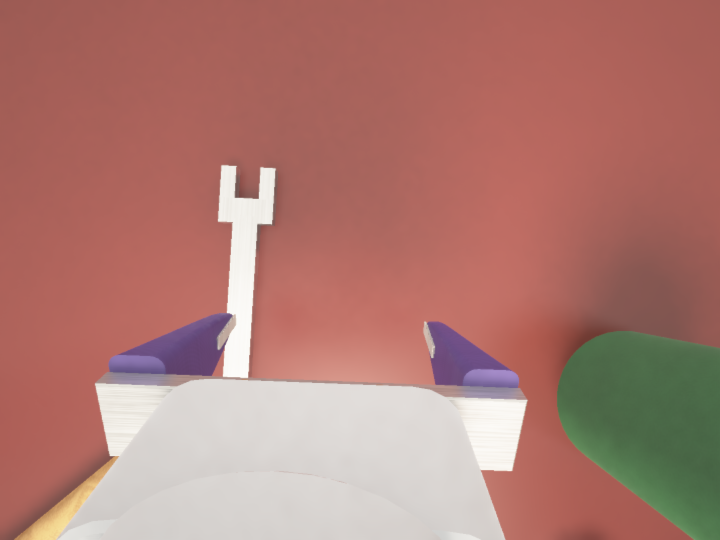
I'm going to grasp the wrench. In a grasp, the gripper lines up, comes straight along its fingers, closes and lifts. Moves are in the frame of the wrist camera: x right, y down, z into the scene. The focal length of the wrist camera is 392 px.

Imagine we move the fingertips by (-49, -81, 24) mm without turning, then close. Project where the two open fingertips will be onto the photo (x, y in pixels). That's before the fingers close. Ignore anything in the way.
(148, 141) and (311, 148)

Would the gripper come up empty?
Yes
